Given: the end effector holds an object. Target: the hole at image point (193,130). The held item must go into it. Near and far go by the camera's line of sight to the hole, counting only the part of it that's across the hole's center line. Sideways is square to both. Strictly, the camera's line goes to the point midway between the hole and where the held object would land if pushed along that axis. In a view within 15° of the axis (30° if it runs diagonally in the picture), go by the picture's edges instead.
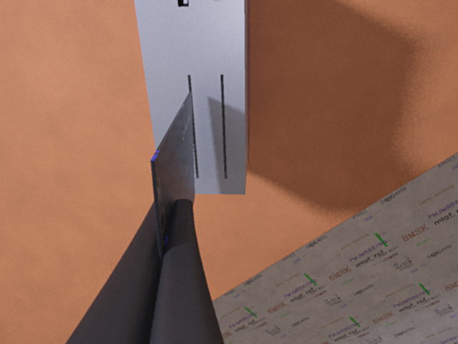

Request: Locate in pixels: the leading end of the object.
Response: (192, 147)
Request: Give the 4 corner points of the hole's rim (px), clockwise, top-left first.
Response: (187, 76), (190, 76), (198, 177), (196, 177)
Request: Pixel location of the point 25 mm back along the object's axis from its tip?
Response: (187, 167)
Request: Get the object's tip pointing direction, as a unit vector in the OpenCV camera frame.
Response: [-0.01, -0.40, 0.92]
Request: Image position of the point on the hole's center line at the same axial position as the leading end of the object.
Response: (191, 135)
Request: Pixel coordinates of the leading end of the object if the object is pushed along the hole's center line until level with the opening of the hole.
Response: (195, 141)
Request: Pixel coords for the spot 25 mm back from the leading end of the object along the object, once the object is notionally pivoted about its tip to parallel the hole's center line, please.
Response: (182, 170)
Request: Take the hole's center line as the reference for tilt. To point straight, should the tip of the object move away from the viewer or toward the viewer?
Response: toward
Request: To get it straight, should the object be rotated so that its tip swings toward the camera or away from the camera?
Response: Toward the camera
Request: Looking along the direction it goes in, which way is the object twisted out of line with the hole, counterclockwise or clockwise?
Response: It's twisted 2° clockwise out of line.
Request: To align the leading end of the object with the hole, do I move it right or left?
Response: Left
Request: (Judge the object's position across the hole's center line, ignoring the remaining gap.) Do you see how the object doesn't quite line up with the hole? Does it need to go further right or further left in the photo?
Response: It needs to go further left.
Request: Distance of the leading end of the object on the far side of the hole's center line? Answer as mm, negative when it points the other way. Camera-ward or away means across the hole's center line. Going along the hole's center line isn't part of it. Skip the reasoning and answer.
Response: 5.2
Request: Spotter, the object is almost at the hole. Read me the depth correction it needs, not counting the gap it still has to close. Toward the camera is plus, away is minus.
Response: +5.2 mm
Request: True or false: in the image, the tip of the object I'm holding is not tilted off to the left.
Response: False
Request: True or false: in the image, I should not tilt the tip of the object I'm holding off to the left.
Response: True
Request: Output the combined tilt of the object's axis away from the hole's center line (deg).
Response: 7
